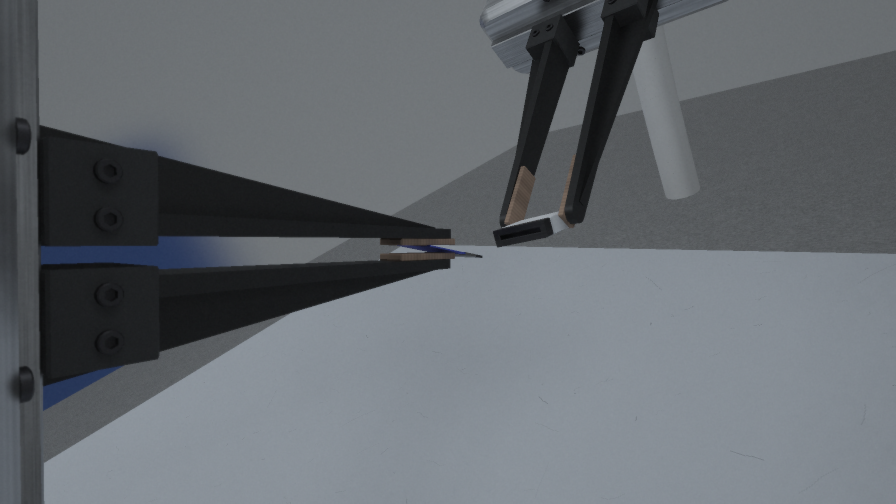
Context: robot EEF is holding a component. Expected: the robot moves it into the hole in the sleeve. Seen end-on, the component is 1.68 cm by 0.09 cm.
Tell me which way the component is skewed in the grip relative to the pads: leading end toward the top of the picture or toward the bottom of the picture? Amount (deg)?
8.6° down

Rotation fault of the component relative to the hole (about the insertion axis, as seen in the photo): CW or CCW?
CW

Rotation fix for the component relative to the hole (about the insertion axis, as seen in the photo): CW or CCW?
CCW

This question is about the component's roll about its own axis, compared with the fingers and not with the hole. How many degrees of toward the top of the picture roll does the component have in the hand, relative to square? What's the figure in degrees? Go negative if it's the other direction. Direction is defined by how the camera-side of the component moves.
-0.4

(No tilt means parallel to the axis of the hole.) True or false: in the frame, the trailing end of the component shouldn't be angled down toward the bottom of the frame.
False

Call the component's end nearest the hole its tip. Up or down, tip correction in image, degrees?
Up 21.5°

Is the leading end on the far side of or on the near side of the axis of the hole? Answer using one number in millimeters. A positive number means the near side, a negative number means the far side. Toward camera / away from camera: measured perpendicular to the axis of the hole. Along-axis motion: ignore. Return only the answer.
-18.8

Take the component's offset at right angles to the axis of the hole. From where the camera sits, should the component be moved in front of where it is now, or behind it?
in front
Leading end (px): (465, 256)
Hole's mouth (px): (519, 234)
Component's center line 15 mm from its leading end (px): (438, 250)
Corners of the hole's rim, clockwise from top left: (499, 236), (539, 227), (540, 231), (500, 240)
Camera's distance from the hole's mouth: 19.2 cm
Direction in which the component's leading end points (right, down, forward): [0.66, 0.14, 0.74]
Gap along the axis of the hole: 11.6 mm
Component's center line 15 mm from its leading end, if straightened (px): (441, 266)
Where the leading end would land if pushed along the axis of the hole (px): (481, 249)
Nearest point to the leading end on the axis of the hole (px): (503, 240)
